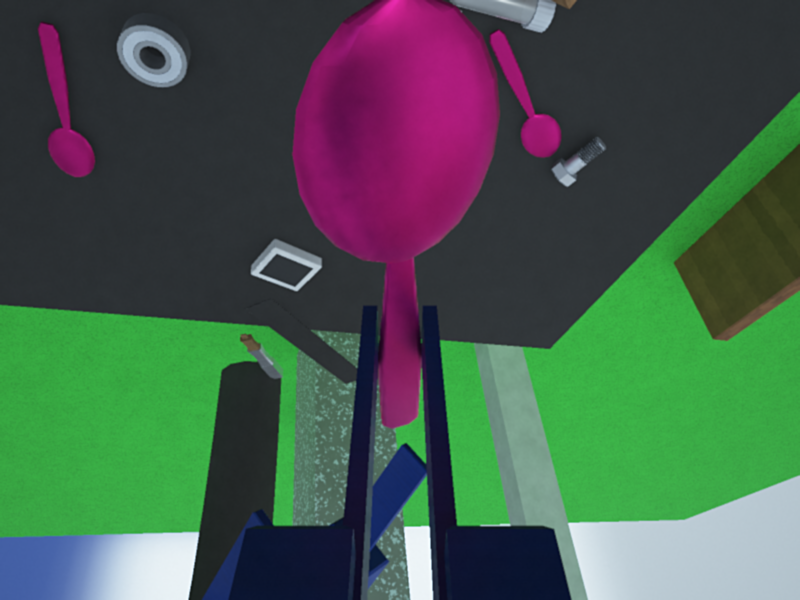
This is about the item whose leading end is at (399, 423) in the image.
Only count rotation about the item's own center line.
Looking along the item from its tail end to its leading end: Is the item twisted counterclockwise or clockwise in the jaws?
counterclockwise
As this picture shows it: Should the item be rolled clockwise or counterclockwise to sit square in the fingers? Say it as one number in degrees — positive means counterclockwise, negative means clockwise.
-17
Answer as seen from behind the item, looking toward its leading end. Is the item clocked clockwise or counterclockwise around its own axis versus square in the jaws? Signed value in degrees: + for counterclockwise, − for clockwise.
17
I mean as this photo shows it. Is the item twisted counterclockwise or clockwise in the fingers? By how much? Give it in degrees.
counterclockwise, 17°
